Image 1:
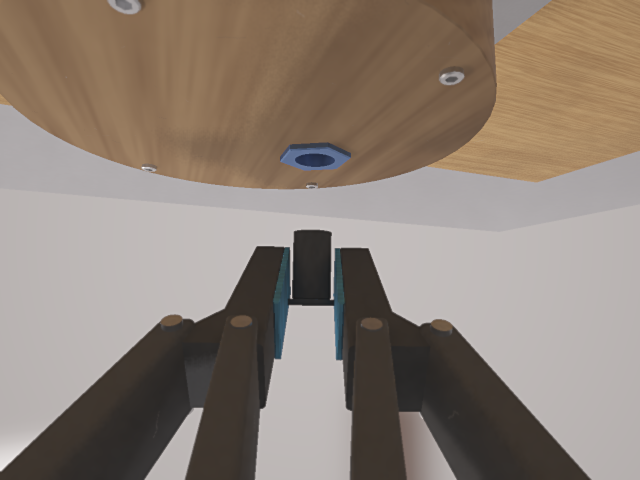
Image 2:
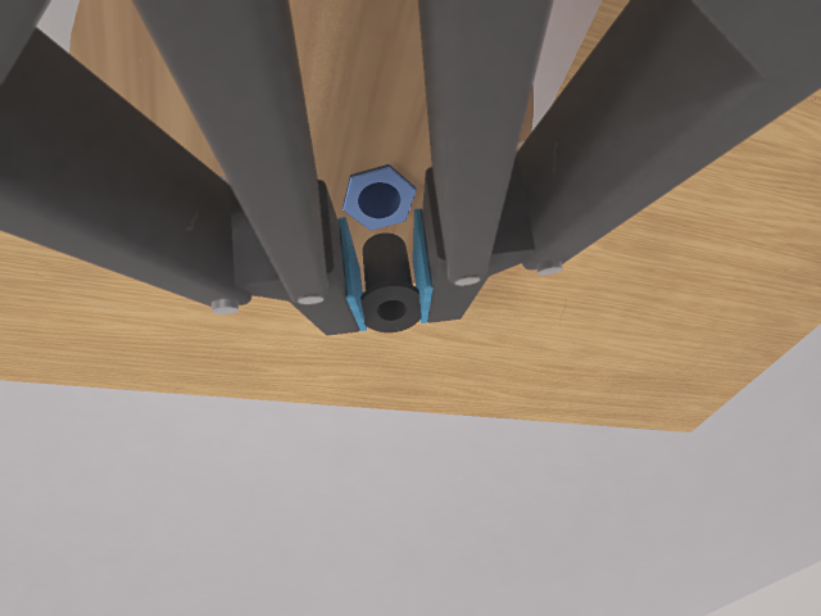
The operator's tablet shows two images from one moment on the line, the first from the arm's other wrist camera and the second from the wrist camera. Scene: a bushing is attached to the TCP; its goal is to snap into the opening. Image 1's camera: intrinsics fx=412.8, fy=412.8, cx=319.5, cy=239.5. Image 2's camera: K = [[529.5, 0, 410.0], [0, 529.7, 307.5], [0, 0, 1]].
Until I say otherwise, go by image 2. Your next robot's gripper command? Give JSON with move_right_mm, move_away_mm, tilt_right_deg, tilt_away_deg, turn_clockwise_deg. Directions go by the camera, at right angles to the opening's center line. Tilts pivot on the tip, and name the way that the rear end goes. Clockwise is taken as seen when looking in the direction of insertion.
{"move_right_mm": 0.4, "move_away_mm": 0.0, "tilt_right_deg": 0, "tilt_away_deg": 0, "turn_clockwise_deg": 0}
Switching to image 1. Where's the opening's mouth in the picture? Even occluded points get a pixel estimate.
[314, 160]
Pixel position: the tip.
[312, 232]
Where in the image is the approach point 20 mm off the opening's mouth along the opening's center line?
[314, 219]
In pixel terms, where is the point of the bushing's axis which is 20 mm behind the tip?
[311, 294]
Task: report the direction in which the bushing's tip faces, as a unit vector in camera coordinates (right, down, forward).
[0.02, -0.99, 0.14]
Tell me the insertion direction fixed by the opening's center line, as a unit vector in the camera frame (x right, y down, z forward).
[0.01, -0.99, 0.14]
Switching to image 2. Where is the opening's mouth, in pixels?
[379, 201]
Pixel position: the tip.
[384, 250]
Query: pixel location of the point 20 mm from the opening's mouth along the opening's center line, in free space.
[384, 240]
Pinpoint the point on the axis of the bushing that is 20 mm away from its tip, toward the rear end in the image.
[390, 300]
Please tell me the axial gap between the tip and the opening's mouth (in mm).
24.4 mm
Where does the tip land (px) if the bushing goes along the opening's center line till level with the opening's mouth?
[378, 201]
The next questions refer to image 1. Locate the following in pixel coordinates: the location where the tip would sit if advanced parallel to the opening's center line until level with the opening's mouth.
[313, 160]
